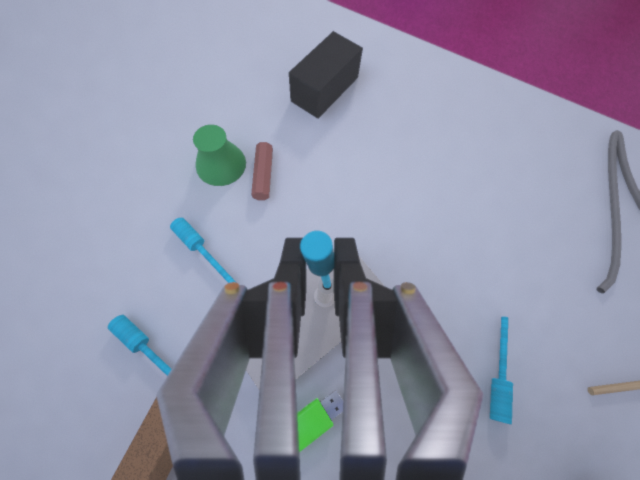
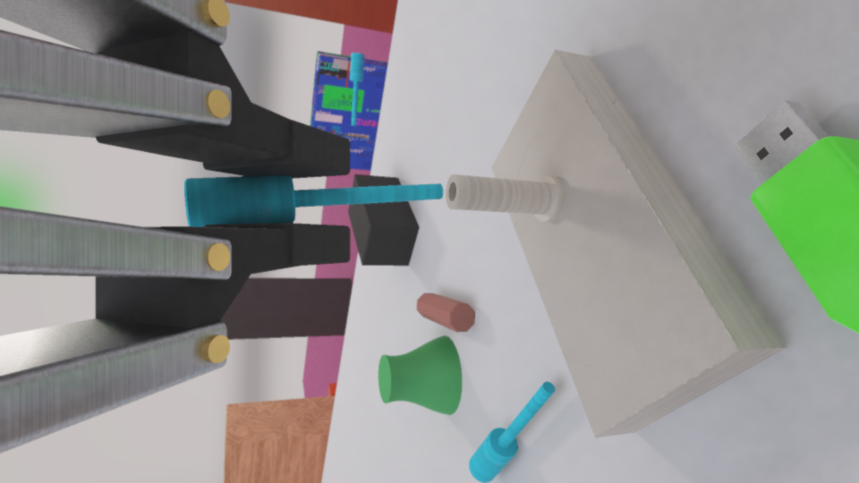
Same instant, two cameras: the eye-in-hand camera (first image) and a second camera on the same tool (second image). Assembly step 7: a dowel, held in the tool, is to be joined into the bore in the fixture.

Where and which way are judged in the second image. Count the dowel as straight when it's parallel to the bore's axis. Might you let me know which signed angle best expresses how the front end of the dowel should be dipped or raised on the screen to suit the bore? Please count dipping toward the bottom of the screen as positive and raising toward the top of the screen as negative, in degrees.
+6°
